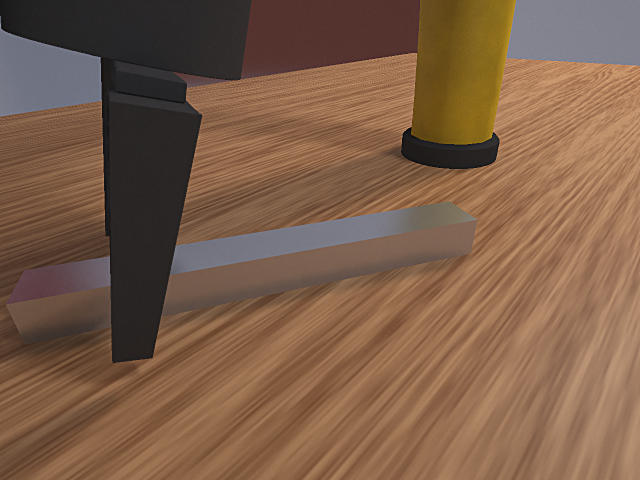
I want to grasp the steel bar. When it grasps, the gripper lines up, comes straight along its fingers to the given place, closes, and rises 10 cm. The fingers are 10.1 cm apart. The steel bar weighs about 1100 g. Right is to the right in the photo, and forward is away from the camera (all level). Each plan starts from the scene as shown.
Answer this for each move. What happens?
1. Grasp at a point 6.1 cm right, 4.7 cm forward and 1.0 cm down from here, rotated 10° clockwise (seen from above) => It's held firmly, and lifts cleanly.
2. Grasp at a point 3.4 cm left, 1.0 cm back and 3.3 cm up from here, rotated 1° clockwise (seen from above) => The fingers miss it, and close on air.
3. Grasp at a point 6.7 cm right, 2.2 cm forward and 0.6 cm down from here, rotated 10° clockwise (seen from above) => It's held firmly, and lifts cleanly.
